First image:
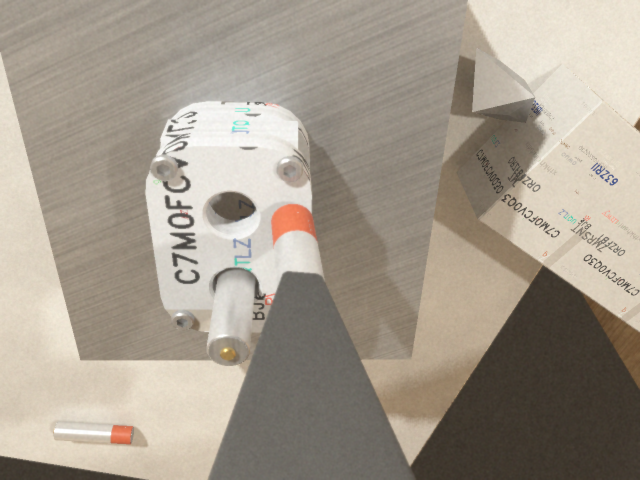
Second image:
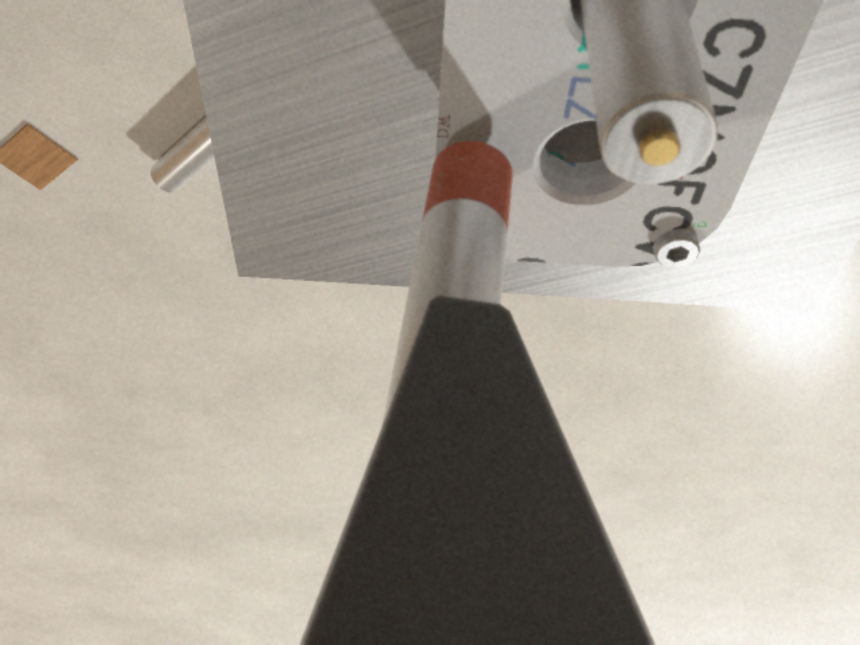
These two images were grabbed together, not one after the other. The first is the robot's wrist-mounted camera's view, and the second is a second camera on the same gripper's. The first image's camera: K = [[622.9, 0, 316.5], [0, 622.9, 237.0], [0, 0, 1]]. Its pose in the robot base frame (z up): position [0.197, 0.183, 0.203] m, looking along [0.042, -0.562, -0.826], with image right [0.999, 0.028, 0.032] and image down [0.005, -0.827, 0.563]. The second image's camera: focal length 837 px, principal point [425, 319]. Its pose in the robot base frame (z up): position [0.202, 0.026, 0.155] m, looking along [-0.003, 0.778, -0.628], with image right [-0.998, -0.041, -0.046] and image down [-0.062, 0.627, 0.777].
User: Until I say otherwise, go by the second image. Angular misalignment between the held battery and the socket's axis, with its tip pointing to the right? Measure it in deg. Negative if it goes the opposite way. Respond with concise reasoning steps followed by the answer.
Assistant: Tip at [472, 172]
20 mm back along its center line: [456, 282]
If it were straight, that would be at [470, 288]
The difference has a component of 12.9 px to the left
At about 8.7 px/mm, that's 12.9 / 8.7 = 1.5 mm
Its back end leans asin(1.5 / 20) = 4° that way, so its tip points to the right
So: 4

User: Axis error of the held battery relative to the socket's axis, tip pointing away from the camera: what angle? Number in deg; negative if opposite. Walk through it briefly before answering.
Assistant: If it were straight, the held battery would be seen about 41° from end-on
It's seen about 39° from end-on
Its back end leans 41 - 39 = 2° nearer to the camera, so its tip points further from the camera
So: 2

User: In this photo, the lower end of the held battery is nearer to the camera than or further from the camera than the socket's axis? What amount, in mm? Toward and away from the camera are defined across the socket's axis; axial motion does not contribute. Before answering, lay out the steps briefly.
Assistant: The second image: tip at [472, 172], socket at [589, 164]
The first image: tip at [291, 220], socket at [231, 215]
Let g be the gap along the axis, d the offset away from the second image's camera, and s the offset to the right in the second image
s ≈ -15.1 mm
In the second image it looks -1.2 mm out along the axis: 0.66 g + 0.75 d + 0.08 s = -1.2
In the first image it looks -1.2 mm out along the axis: 0.54 g - 0.79 d + 0.29 s = -1.2
Solving: g = 2.6 mm, d = -2.3 mm
So: nearer, 2.3 mm
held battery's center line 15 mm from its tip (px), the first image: [297, 257]
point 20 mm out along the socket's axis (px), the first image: [224, 262]
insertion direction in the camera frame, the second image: [0.05, -0.78, 0.63]
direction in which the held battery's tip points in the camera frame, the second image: [0.13, -0.74, 0.66]
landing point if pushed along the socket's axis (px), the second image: [472, 159]
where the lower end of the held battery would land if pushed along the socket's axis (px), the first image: [291, 214]

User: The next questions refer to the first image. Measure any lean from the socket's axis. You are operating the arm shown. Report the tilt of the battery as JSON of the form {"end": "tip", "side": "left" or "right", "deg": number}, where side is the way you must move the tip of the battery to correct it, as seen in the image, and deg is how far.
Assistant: {"end": "tip", "side": "right", "deg": 5}

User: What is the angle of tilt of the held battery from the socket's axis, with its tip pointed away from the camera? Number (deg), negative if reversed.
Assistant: -2
